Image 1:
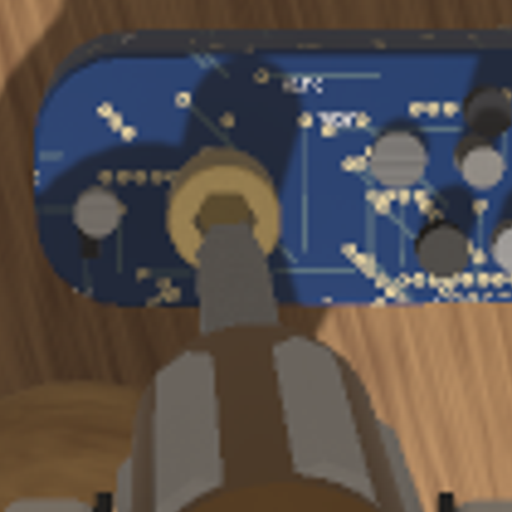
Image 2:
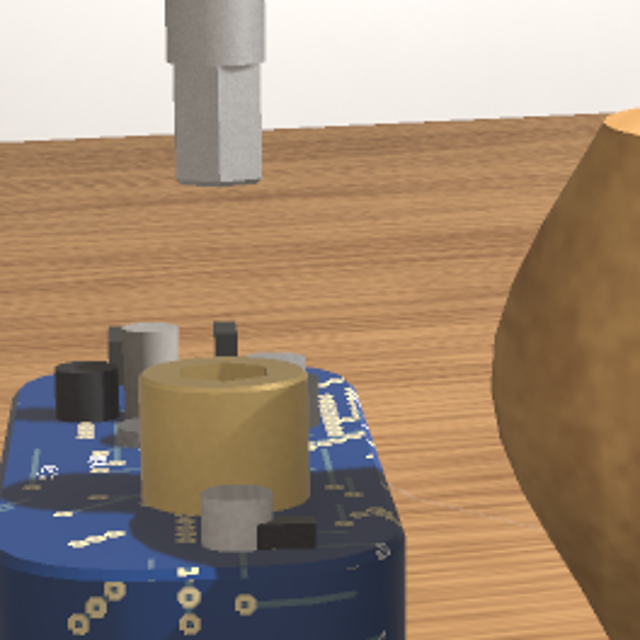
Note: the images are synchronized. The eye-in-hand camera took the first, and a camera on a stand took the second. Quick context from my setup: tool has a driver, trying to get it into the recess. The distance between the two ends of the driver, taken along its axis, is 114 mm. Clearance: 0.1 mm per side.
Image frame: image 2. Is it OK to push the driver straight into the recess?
Yes. It's lined up and straight, so slide it straight in.
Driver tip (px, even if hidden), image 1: (230, 251)
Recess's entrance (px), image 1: (225, 221)
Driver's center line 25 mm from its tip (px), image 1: (237, 305)
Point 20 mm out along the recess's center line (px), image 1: (230, 258)
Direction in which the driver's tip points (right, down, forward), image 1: [-0.06, -0.28, 0.96]
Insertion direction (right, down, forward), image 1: [-0.06, -0.28, 0.96]
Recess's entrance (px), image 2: (223, 371)
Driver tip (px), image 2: (219, 181)
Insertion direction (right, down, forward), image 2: [0.01, 0.96, 0.28]
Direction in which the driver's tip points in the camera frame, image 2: [0.01, 0.96, 0.28]
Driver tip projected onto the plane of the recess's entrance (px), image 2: (223, 371)
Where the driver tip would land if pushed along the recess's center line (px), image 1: (225, 221)
